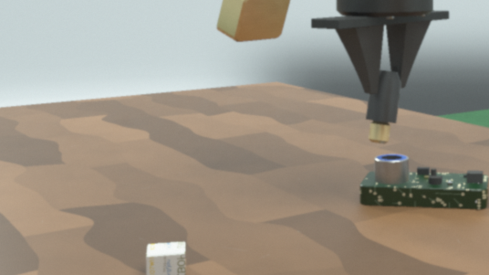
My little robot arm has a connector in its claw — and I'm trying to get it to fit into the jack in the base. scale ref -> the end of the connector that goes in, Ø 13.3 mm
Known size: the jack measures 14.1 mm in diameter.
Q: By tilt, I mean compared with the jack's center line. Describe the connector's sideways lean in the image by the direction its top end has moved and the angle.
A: Right, 8°
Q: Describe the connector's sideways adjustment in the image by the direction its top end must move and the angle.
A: Left, 8°
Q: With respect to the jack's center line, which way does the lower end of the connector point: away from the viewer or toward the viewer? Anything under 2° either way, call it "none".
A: Toward
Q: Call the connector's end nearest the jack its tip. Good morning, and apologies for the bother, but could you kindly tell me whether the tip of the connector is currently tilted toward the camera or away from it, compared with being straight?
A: Toward
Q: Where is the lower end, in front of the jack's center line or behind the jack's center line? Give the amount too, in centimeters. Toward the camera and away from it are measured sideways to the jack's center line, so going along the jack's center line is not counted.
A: Hard to tell from this view: probably between 0.90 cm in front and 0.40 cm behind. I'd look again from closer, or from another side.
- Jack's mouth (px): (391, 157)
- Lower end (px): (378, 142)
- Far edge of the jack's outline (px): (391, 155)
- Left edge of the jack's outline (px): (381, 157)
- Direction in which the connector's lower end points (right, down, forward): [-0.13, 0.99, -0.08]
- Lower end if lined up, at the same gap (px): (391, 140)
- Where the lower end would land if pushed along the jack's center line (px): (378, 159)
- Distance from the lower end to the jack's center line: 1.07 cm
